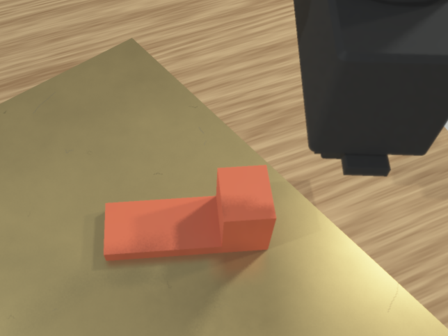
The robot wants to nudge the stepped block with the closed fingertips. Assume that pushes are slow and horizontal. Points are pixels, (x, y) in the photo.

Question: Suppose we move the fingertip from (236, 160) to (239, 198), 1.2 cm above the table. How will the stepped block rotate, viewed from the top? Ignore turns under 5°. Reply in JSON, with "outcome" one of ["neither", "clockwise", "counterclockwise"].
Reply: {"outcome": "clockwise"}
